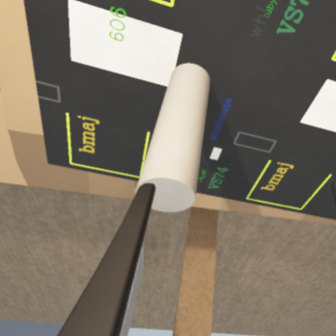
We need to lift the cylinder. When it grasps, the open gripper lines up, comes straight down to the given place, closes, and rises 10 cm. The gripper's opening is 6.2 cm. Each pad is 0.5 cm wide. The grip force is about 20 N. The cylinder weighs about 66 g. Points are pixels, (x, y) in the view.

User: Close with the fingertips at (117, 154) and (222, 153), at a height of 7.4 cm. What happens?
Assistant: It's held firmly, and lifts cleanly.
